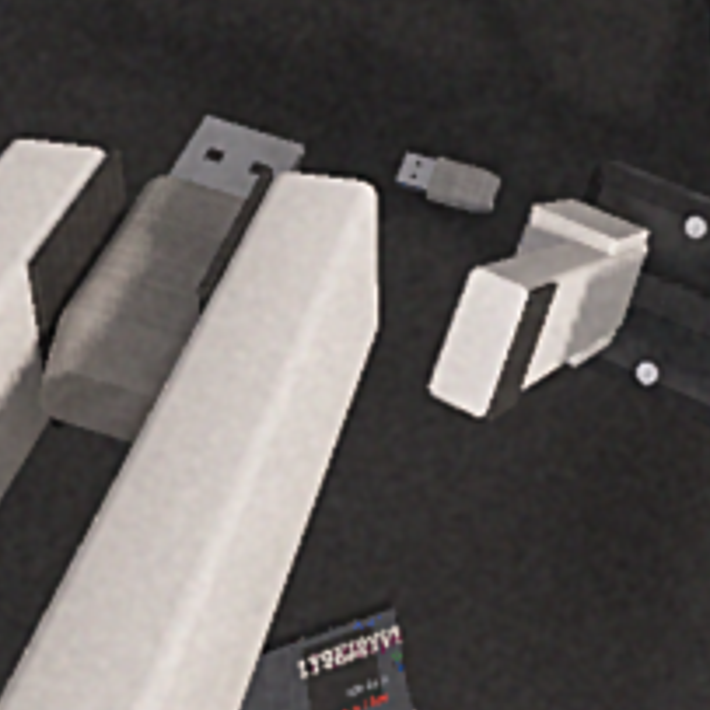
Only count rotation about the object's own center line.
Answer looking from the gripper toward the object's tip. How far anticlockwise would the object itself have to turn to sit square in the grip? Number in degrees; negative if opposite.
13
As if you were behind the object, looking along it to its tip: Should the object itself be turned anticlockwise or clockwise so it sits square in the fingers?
Anticlockwise
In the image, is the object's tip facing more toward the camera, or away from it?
Away
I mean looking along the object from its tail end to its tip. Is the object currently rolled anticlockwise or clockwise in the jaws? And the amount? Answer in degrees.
13° clockwise
